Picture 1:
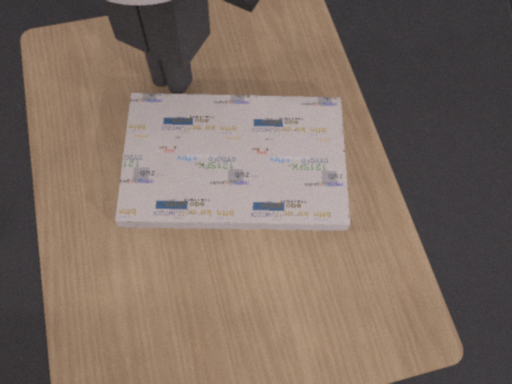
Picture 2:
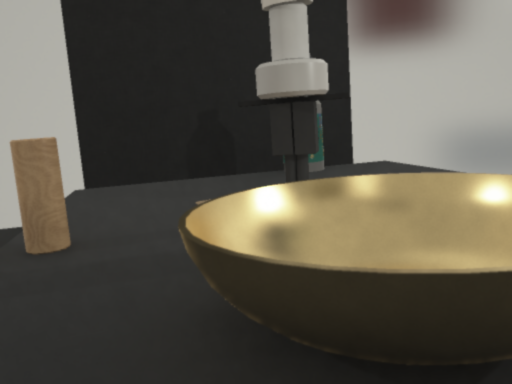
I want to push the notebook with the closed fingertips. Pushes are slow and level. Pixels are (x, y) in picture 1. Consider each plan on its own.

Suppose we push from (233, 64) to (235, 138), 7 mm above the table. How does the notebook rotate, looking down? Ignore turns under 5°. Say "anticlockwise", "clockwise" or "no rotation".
no rotation

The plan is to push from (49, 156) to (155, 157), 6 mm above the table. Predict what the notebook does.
It slides along with almost no turn.

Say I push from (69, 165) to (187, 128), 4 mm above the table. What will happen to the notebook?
It slides, and turns clockwise by about 15° (seen from above).

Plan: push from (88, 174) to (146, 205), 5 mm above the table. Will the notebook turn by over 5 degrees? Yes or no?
Yes

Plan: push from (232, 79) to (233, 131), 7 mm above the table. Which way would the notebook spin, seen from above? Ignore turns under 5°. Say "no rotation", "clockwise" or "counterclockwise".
no rotation

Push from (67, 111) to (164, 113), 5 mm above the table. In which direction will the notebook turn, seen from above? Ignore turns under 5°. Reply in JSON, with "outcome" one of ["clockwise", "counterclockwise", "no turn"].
{"outcome": "clockwise"}
